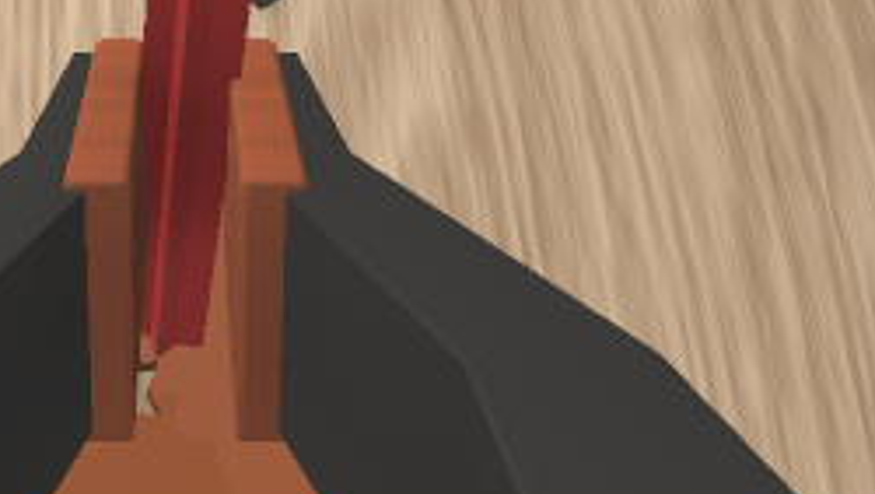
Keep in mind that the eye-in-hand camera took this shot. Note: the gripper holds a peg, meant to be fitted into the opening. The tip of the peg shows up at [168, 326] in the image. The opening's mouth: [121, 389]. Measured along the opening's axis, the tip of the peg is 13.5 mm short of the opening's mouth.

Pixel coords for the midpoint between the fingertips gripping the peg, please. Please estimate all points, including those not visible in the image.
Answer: [185, 146]
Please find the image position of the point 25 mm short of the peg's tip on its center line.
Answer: [181, 199]
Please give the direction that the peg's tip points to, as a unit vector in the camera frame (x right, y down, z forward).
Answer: [-0.06, 0.66, 0.75]
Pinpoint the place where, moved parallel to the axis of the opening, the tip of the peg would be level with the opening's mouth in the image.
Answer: [163, 360]
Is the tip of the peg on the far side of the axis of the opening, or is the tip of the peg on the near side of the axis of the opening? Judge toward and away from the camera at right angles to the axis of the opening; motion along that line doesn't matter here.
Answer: far side
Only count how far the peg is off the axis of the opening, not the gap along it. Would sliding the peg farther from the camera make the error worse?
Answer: Yes
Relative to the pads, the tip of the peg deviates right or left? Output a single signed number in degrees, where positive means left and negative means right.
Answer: 3.6
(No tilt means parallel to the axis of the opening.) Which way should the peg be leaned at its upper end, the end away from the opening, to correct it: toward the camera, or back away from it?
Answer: Toward the camera
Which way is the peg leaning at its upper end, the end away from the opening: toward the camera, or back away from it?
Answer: Back away from it
